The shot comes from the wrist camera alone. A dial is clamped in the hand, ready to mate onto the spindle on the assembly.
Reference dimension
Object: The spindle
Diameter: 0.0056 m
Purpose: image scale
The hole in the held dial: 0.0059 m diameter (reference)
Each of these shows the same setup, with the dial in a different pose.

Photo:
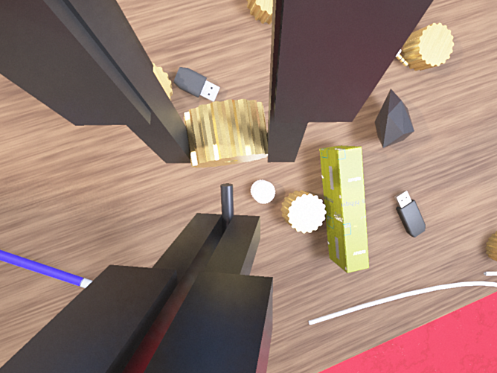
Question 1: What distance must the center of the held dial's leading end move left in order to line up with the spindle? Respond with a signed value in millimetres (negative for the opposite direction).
2

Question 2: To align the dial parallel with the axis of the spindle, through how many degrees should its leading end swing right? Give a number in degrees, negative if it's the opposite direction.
-7

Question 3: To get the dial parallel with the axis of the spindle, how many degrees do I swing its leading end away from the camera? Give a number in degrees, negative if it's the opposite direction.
16

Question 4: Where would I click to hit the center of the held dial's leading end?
(231, 161)

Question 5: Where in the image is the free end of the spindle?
(226, 184)

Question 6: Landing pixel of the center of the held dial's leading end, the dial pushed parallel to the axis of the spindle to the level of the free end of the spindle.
(232, 185)

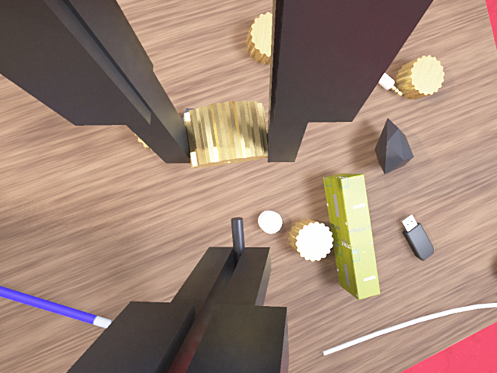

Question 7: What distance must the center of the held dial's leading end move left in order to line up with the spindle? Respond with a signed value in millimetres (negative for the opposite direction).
-1

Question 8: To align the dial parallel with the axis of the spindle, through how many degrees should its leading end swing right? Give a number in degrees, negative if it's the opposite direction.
-4

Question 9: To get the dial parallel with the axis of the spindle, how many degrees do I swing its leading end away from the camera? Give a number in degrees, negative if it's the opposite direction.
9

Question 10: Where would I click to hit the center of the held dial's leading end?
(231, 161)

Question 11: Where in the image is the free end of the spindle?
(236, 218)

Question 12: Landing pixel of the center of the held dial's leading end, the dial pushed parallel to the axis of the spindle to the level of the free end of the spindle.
(235, 221)

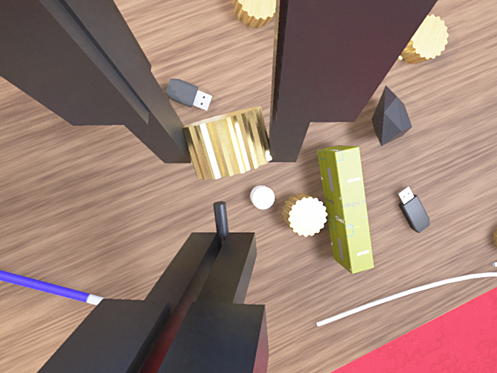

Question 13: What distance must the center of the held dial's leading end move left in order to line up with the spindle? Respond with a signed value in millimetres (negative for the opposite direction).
8

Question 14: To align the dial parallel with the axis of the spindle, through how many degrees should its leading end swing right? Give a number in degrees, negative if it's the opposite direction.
-10

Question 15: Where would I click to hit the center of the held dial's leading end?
(234, 166)

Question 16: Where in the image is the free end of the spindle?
(219, 203)

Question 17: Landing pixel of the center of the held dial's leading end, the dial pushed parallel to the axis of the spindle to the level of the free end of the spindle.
(237, 198)

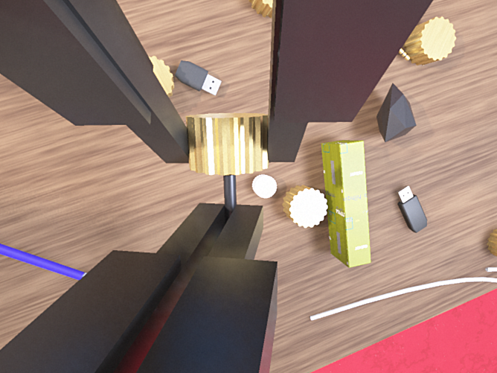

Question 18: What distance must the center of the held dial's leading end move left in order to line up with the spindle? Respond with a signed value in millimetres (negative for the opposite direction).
0

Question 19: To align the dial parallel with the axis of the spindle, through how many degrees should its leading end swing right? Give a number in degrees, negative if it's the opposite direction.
0

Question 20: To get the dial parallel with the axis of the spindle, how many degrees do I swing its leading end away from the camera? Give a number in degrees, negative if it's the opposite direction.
0

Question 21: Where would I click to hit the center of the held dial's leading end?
(229, 166)

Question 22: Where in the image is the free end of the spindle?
(229, 174)

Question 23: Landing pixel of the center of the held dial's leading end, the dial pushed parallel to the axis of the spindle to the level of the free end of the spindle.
(229, 174)

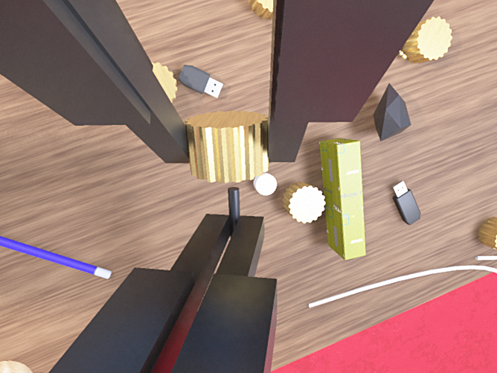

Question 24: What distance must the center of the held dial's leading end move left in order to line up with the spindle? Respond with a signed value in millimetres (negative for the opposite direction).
-1

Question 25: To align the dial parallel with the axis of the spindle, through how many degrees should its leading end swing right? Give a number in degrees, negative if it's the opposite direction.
-1

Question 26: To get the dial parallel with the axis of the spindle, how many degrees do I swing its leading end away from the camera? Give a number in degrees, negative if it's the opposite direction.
-4

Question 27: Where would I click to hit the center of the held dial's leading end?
(229, 168)

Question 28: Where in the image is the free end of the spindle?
(233, 188)

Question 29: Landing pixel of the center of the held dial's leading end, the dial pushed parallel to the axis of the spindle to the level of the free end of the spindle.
(231, 196)

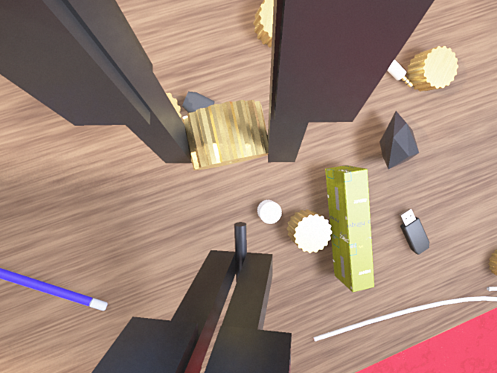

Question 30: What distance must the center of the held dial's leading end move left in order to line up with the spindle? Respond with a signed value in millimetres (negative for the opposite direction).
-2

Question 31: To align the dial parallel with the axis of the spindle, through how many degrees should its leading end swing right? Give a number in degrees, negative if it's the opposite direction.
-11

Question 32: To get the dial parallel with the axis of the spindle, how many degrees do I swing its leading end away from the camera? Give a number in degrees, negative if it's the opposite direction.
14

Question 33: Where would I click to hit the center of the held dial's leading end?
(232, 161)

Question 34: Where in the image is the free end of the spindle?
(240, 224)

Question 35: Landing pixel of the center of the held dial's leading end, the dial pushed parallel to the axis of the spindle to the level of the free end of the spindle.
(234, 222)

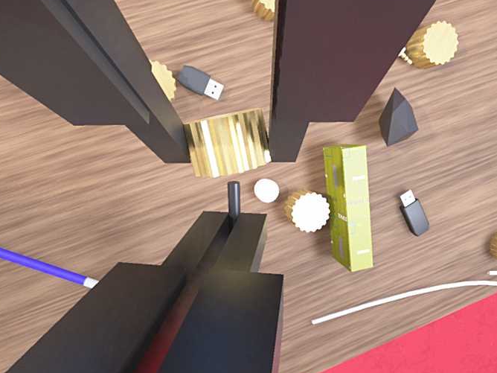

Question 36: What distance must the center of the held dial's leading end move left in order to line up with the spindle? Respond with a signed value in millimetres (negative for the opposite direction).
0

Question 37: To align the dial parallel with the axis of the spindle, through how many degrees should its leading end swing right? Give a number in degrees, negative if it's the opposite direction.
-10

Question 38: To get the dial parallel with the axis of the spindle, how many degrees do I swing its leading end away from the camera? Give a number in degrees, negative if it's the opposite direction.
1

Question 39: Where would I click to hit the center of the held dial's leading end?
(233, 165)

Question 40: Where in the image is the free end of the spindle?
(233, 182)

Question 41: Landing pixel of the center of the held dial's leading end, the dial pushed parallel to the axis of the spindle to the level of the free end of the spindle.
(233, 181)

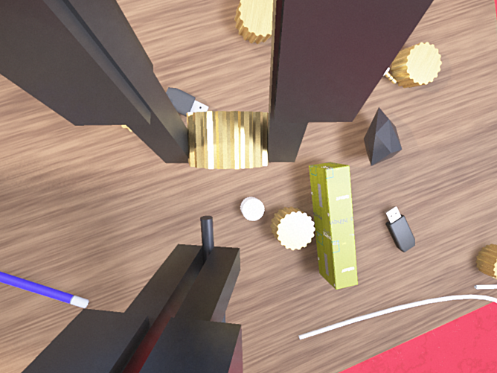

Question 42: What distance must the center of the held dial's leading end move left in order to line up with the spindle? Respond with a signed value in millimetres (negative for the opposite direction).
11

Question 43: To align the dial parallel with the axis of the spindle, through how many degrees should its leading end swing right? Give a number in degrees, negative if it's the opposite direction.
1

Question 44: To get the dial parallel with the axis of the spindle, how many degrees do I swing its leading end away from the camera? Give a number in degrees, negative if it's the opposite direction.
5

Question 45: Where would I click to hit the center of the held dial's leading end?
(228, 164)

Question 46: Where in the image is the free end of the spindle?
(206, 217)

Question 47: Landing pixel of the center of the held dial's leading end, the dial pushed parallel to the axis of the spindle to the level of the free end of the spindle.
(230, 215)
